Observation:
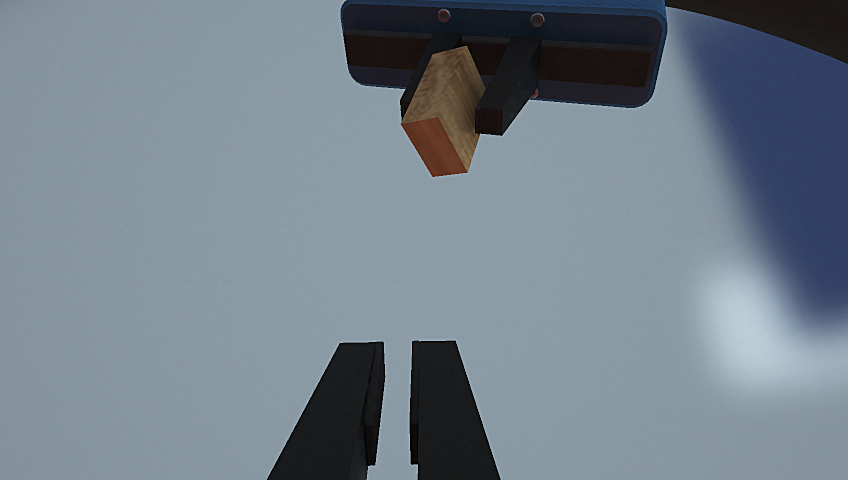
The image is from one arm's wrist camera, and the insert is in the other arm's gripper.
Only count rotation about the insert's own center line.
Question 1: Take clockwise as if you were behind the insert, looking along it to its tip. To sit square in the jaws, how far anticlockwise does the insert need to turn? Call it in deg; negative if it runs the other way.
18.8
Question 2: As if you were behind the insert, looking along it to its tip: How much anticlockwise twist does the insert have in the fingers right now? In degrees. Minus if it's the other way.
-18.8
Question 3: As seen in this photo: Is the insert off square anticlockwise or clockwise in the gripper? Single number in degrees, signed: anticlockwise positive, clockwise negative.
18.8
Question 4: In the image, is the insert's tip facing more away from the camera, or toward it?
toward
